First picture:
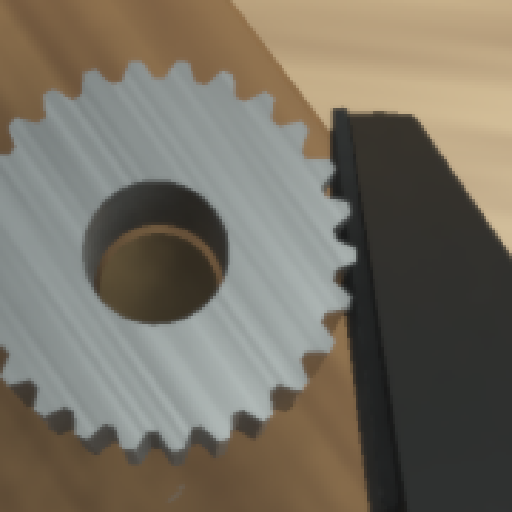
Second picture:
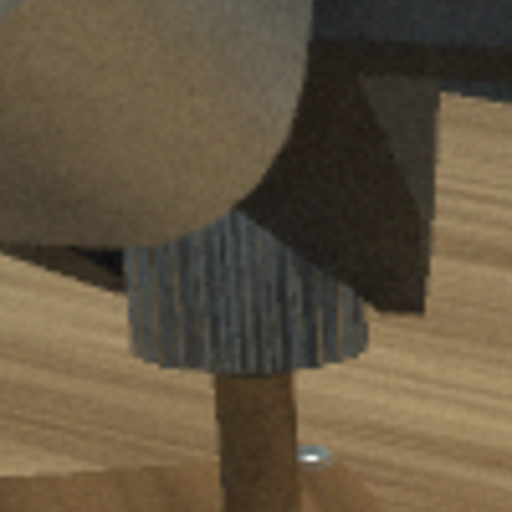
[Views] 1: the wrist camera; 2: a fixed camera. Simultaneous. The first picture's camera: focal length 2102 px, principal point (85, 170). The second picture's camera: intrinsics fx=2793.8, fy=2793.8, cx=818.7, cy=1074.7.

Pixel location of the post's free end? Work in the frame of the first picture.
(158, 292)

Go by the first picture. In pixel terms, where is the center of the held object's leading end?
(158, 289)

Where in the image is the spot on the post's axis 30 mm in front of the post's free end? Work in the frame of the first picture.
(154, 217)

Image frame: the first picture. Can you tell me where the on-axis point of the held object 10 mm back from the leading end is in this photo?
(157, 267)

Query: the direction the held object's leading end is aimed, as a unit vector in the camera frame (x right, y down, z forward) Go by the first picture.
[0.04, 0.19, 0.98]

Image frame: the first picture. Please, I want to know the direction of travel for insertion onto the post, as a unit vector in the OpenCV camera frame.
[0.04, 0.19, 0.98]

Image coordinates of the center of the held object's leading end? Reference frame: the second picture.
(251, 348)

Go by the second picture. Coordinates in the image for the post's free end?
(252, 369)

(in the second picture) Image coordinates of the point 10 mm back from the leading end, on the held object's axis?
(243, 248)

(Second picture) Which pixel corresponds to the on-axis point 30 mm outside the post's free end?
(230, 64)

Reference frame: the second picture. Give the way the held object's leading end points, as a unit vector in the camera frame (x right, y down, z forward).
[-0.02, 0.89, 0.45]

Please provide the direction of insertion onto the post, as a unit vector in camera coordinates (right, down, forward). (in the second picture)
[-0.02, 0.89, 0.45]

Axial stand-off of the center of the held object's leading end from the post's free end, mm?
2 mm

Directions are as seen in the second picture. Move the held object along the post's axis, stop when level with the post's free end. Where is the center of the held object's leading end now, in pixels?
(252, 369)

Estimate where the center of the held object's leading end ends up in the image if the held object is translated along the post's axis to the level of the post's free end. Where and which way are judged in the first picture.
(158, 293)

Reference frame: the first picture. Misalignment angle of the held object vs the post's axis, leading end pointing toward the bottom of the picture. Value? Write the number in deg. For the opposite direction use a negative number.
0
